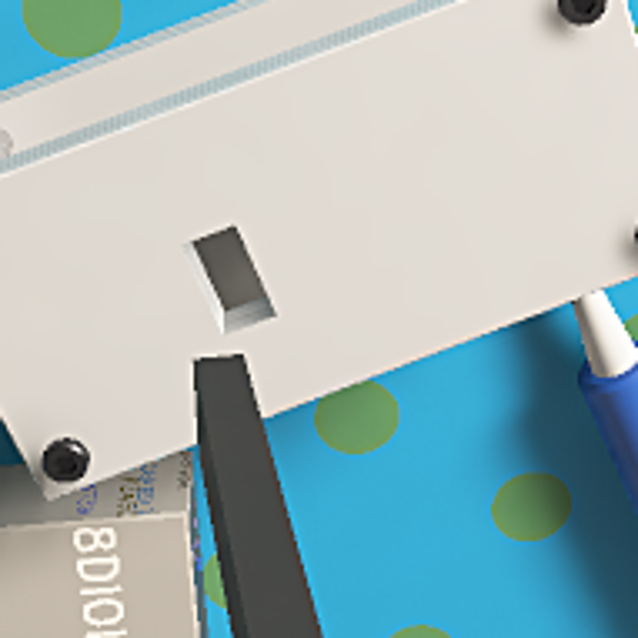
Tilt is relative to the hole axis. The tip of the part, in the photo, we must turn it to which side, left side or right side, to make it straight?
right
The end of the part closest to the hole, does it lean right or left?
It leans left.
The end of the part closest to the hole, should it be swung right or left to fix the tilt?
It should be swung right.
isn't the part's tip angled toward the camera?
no
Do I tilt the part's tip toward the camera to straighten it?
Yes.
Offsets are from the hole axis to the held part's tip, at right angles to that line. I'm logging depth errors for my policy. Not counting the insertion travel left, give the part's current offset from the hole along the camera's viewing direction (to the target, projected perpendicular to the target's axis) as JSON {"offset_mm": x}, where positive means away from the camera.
{"offset_mm": 5.1}
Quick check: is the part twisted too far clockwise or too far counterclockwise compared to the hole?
clockwise
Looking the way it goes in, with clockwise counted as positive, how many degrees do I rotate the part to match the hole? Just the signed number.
-20
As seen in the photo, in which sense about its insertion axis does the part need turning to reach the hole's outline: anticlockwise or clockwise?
anticlockwise
